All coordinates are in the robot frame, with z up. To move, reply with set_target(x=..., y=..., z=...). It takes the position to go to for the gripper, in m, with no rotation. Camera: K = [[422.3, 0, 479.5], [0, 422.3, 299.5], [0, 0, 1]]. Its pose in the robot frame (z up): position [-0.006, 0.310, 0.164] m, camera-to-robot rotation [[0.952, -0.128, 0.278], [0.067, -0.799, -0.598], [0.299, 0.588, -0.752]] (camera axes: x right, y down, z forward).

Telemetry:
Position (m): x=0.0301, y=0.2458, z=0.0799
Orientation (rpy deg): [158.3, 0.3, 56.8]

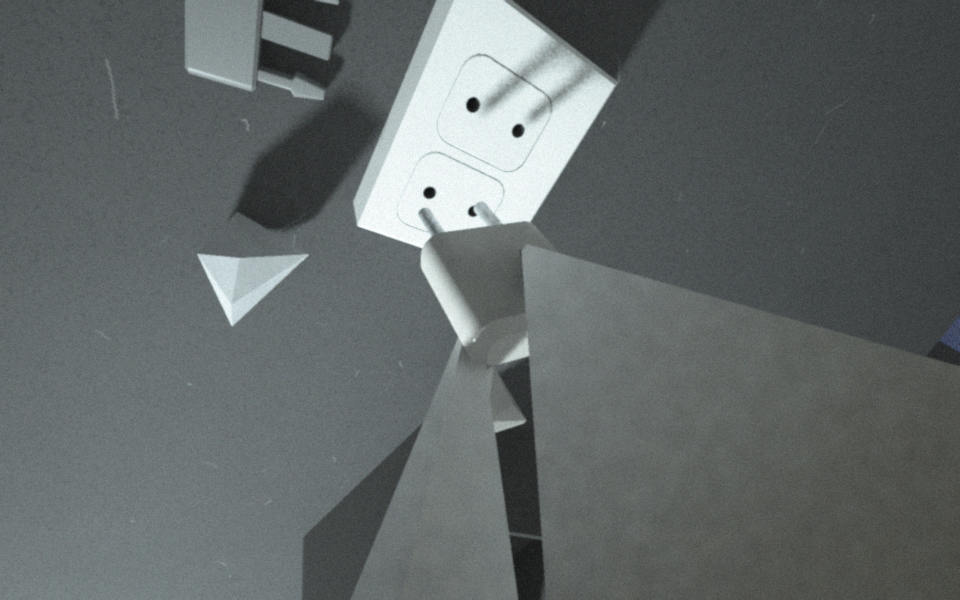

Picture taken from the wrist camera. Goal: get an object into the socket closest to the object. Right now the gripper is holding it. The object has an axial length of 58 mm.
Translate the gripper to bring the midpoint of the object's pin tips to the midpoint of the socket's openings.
set_target(x=0.0358, y=0.2384, z=0.0585)
